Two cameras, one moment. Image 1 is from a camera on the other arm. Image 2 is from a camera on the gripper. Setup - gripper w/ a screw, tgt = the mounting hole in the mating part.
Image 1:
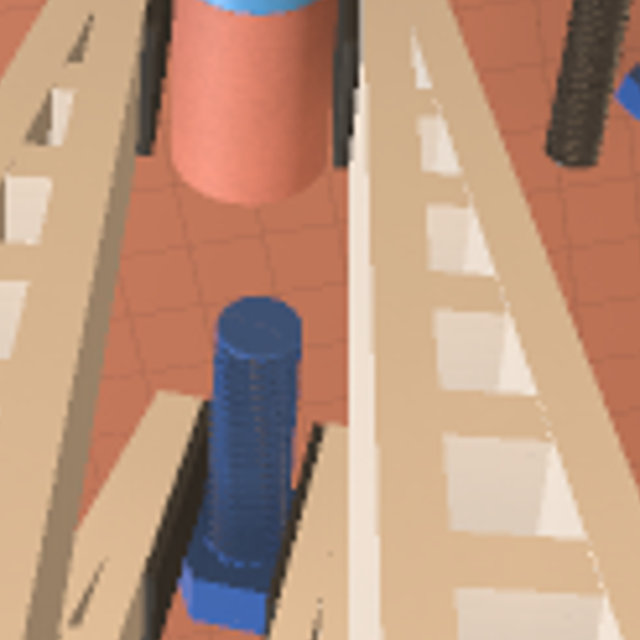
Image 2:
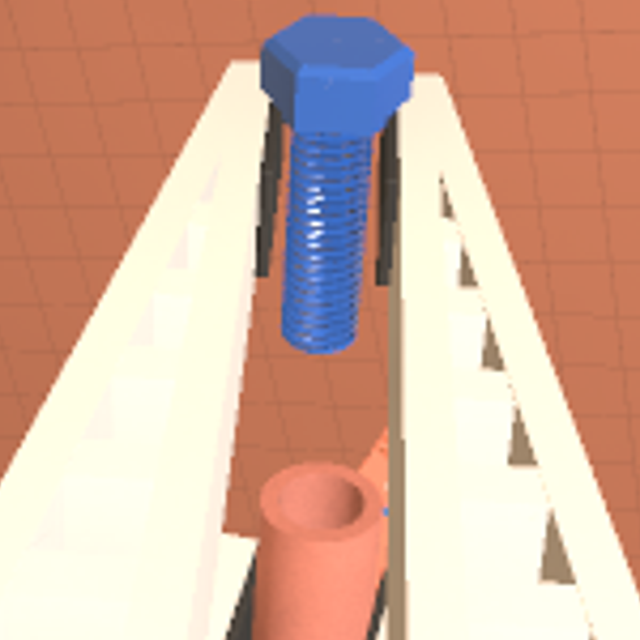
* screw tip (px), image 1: [259, 324]
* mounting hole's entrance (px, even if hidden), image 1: [250, 147]
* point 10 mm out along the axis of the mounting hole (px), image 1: [246, 234]
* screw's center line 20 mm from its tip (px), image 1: [249, 483]
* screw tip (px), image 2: [318, 332]
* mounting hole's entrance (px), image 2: [321, 501]
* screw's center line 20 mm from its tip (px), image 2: [330, 162]
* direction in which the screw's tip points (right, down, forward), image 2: [-0.07, 0.91, 0.41]
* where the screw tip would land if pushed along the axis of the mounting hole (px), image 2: [306, 500]
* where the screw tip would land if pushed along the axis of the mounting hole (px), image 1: [268, 151]
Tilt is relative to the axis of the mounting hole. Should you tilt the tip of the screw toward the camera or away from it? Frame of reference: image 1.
toward
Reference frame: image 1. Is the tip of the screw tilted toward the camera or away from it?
away
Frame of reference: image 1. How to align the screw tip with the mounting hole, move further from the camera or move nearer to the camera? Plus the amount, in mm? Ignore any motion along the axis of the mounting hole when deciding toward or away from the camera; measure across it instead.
0.4 mm further
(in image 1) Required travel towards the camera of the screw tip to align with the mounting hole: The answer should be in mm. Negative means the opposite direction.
-0.4
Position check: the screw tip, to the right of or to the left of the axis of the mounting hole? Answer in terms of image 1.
right
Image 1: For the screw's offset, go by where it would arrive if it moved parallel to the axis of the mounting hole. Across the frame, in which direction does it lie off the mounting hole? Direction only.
right
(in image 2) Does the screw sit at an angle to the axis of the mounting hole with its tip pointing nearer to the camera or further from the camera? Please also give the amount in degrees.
4° further
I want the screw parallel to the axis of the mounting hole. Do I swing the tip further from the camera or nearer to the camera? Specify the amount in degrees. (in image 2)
4° nearer
